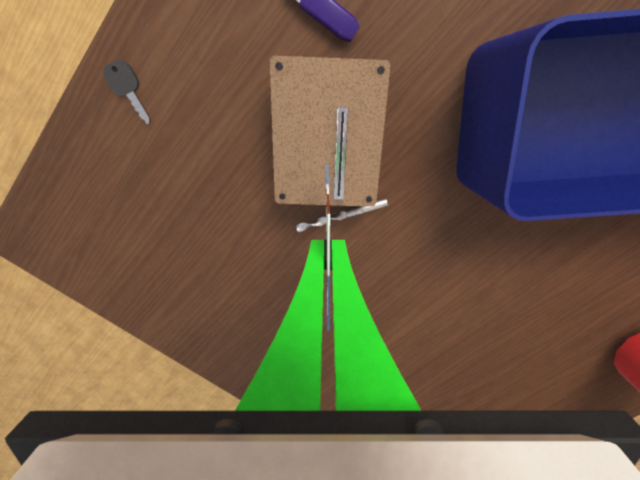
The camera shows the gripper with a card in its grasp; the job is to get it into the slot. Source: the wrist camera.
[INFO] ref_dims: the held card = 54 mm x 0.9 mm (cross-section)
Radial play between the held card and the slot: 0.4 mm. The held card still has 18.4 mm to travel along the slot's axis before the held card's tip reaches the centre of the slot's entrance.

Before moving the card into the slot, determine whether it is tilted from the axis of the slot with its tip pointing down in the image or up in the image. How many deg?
0°
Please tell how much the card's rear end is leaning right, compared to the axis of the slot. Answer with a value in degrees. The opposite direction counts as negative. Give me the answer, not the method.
+1
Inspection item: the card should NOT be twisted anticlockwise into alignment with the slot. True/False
True
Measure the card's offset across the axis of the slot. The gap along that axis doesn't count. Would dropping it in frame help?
No
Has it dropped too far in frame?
Yes
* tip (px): [327, 206]
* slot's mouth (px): [340, 156]
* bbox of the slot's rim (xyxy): [337, 113, 344, 195]
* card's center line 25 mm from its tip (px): [327, 220]
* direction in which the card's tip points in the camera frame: [-0.01, -0.42, 0.91]
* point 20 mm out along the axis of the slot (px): [342, 162]
